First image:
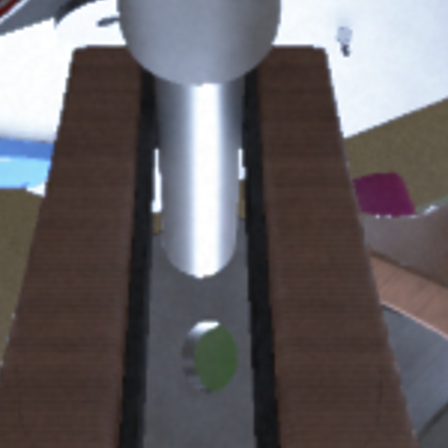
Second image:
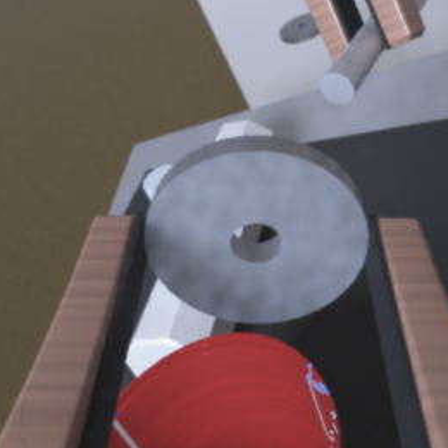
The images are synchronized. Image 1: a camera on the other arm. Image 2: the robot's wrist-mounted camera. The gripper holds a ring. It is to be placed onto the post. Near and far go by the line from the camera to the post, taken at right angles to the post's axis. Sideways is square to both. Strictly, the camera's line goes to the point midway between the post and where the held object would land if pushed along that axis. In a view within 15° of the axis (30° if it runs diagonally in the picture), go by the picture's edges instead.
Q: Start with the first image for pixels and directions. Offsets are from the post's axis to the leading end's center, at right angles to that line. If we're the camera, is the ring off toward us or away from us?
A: away from us
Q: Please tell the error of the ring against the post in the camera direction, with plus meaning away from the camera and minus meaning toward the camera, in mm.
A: +1.7 mm
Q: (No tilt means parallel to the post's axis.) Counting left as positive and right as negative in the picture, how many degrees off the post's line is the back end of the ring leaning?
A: -22°
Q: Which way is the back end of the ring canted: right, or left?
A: It's canted right.
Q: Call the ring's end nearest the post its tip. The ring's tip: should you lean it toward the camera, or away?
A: away
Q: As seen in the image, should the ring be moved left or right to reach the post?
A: Left
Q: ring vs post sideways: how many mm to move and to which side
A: 1.3 mm, left
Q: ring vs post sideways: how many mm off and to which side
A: 1.3 mm, right
